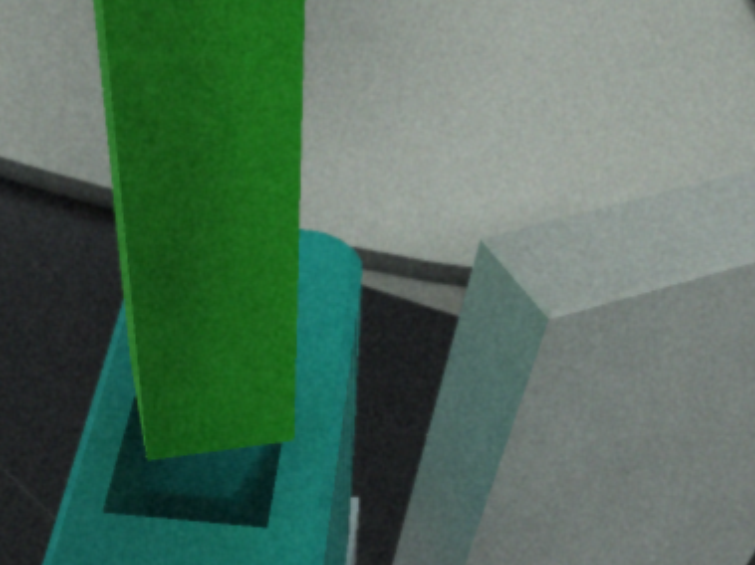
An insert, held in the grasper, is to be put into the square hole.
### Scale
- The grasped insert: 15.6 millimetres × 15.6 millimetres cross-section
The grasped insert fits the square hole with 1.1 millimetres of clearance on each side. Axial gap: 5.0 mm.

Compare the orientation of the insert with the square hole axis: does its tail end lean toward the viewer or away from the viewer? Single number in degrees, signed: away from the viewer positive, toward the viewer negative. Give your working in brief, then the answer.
Tip at (209, 399)
30 mm back along its center line: (199, 165)
If it were straight, that would be at (193, 168)
The difference has a component of 2.9 px away from the viewer
At about 6.43 px/mm, that's 2.9 / 6.43 = 0.5 mm
Its tail end leans asin(0.5 / 30) = 1° that way, so its tip points toward the viewer
Final answer: 1

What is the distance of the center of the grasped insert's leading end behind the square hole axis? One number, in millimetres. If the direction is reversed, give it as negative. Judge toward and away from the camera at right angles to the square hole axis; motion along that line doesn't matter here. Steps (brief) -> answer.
Tip at (209, 399), square hole at (197, 458)
Gap along the axis ≈ 5.0 mm
Pushed straight in, it lands at (211, 431)
Its miss has a component of 26.3 px away from the viewer
Scale that way ≈ 6.57 px/mm
Offset = 26.3 / 6.57 = 4.0 mm
Final answer: 4.0

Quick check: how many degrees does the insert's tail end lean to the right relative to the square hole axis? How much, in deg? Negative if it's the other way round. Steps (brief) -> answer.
Tip at (209, 399)
30 mm back along its center line: (199, 165)
If it were straight, that would be at (193, 168)
The difference has a component of 6.4 px to the right
At about 10.92 px/mm, that's 6.4 / 10.92 = 0.6 mm
Its tail end leans asin(0.6 / 30) = 1° that way, so its tip points to the left
Final answer: 1

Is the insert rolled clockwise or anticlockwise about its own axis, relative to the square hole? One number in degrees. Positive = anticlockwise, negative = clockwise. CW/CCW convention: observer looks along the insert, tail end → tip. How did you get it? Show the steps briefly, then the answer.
Across its tip, its midline runs from (138, 409) to (280, 390)
Matched to the square hole, that would run from (139, 393) to (280, 405)
So it's rolled about 18° anticlockwise
Final answer: 18

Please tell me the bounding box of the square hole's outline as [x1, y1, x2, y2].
[101, 395, 288, 528]

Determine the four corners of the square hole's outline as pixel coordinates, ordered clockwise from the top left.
(134, 395), (288, 407), (267, 528), (101, 512)

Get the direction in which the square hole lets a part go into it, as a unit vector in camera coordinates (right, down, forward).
[0.10, 0.65, 0.75]

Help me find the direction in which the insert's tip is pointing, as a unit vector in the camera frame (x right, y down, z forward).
[0.08, 0.66, 0.75]

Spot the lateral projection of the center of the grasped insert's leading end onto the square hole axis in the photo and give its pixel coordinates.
(194, 427)
